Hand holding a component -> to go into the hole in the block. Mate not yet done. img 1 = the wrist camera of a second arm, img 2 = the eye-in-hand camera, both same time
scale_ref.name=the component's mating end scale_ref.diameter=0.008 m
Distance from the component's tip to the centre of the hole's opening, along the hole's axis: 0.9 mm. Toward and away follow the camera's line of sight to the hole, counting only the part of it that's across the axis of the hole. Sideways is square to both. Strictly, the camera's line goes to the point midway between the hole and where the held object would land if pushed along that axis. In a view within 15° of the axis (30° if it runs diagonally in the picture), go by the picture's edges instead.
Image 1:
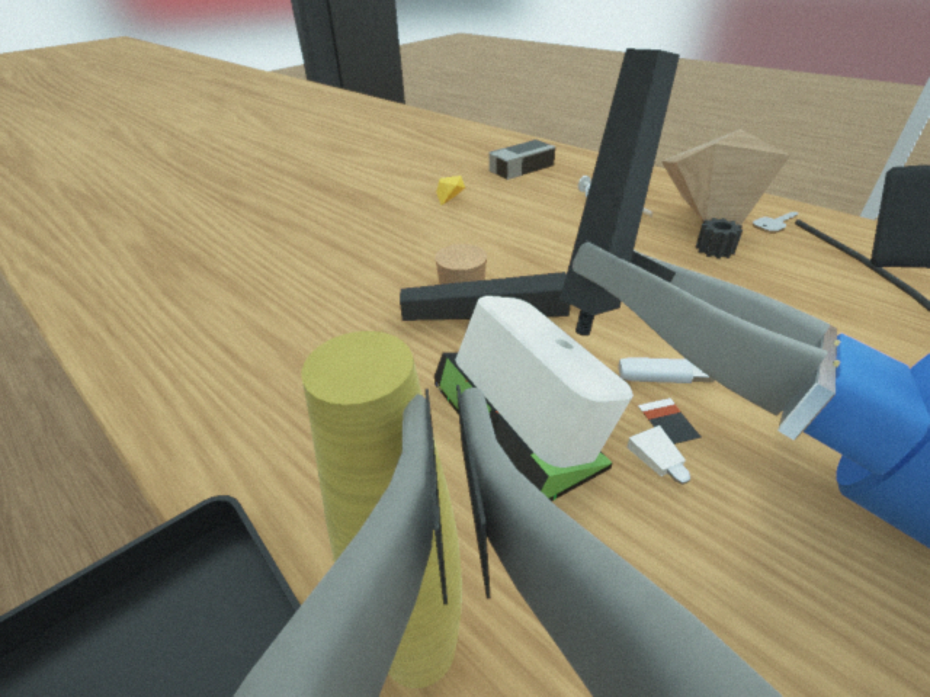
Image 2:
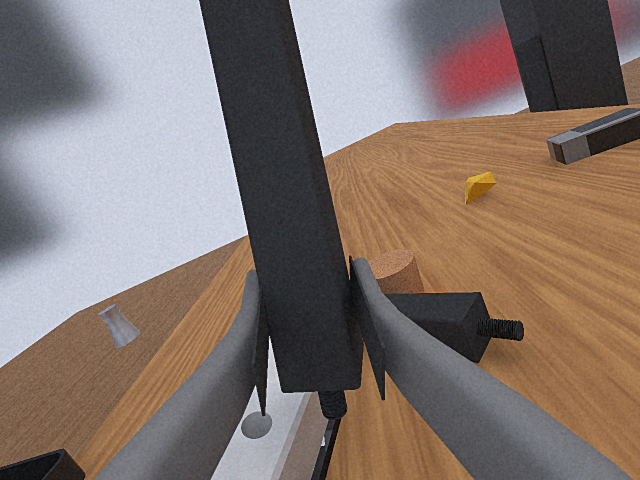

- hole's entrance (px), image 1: (564, 344)
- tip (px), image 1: (582, 332)
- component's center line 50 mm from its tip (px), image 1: (606, 236)
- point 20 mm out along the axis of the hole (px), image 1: (582, 306)
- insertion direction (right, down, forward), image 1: [-0.32, 0.84, 0.44]
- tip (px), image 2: (335, 410)
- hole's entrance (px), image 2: (256, 424)
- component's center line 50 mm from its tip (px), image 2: (302, 257)
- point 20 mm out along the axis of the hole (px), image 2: (248, 373)
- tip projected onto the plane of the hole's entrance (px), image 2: (335, 413)
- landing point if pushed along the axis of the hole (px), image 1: (581, 334)
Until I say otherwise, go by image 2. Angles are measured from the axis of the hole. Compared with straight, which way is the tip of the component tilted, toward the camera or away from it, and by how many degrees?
Toward the camera, 10.0°
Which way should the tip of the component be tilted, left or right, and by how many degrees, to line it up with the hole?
Left, 7.5 degrees
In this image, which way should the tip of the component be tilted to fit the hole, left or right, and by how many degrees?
Left, 7.5 degrees
